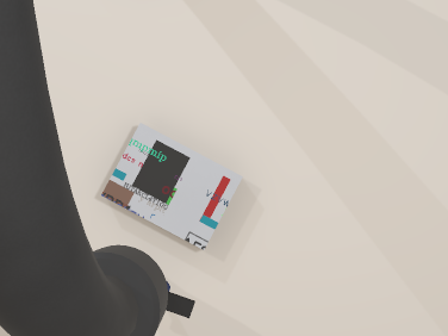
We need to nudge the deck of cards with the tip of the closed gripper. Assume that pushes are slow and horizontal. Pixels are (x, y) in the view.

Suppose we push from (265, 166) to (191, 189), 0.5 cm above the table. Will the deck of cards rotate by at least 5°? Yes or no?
Yes
